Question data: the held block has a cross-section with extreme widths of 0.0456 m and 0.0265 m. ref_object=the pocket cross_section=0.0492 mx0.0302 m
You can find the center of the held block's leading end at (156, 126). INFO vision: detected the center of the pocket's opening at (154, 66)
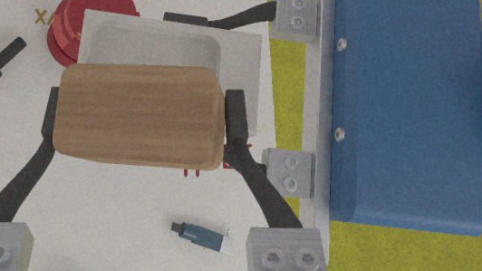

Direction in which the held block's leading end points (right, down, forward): [0.20, 0.24, 0.95]

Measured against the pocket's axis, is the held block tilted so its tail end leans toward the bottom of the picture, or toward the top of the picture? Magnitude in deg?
Up, 1 degree

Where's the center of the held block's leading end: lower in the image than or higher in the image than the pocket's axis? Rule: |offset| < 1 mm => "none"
Lower

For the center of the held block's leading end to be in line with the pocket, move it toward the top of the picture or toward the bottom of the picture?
Up

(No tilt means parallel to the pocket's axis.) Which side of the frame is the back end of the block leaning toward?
Left

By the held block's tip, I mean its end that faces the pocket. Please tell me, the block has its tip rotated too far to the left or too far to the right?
Too far to the right.
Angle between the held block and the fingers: 64 degrees
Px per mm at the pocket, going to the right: 2.7

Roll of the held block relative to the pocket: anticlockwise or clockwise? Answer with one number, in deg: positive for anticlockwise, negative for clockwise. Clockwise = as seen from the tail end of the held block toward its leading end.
1

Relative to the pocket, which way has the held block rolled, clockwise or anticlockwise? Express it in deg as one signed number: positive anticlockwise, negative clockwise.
1

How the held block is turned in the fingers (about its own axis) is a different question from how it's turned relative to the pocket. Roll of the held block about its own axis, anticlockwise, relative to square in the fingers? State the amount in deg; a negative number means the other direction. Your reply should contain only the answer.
-4
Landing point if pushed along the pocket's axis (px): (151, 130)

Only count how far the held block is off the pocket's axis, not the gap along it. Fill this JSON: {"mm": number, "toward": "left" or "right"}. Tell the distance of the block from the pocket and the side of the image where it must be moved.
{"mm": 0.8, "toward": "right"}

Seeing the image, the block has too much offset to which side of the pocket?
The left
